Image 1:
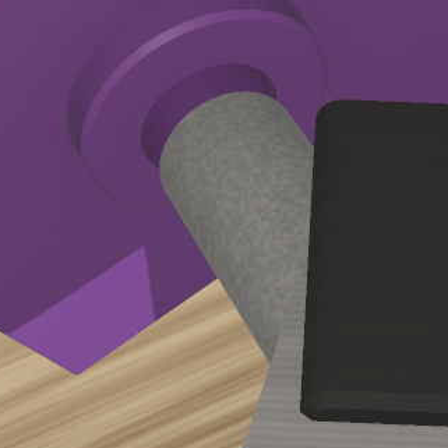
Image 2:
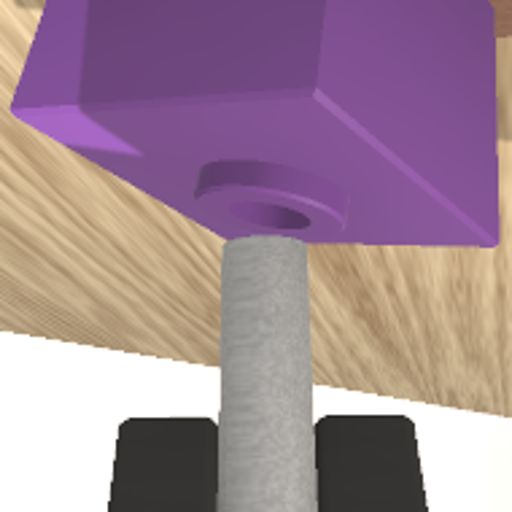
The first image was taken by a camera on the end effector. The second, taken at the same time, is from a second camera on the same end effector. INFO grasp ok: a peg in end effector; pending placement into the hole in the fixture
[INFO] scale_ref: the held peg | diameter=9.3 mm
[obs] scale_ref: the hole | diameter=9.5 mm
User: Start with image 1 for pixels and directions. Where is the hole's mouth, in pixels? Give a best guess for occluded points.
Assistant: (209, 120)

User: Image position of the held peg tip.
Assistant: (227, 154)

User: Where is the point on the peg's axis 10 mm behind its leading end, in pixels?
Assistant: (293, 251)

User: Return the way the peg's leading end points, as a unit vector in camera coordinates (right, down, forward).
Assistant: [-0.43, -0.67, 0.61]

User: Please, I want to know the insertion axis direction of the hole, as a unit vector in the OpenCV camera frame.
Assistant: [-0.42, -0.77, 0.47]

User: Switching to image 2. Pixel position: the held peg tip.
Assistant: (264, 247)

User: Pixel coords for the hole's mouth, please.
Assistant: (268, 215)

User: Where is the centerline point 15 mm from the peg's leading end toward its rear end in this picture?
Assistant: (266, 423)

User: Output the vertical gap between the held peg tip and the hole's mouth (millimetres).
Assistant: 3.1 mm

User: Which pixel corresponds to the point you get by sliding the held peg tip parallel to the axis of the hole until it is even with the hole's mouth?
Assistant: (268, 215)

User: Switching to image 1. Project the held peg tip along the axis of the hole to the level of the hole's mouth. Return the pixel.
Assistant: (209, 120)

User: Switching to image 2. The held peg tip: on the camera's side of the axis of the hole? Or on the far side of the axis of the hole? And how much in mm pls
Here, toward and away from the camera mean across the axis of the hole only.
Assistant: 0.0 mm

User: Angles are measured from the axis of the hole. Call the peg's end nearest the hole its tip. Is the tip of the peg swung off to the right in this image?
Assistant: No.
